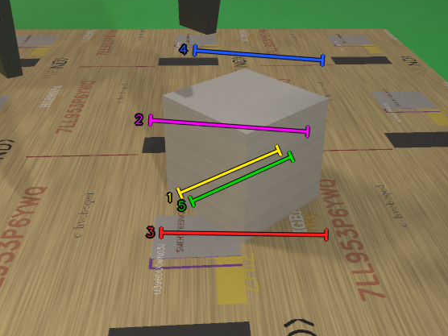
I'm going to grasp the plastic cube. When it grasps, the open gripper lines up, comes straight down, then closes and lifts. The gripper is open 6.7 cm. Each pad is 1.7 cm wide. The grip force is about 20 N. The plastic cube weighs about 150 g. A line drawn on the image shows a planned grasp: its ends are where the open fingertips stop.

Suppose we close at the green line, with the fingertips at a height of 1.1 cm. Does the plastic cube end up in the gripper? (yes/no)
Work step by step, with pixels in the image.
Open fingertips: (191, 201) and (291, 156)
Way in: clear.
The fingers overlap it by 4.4 cm from their tips.
Width at the pads: 5.5 cm
Once gripped, the pads press on it head-on.
Weight: about 150 g
Center of mass: (244, 148), 0.1 cm horizontally from the middle of where it's gripped
The pads can hold that.
Answer: yes
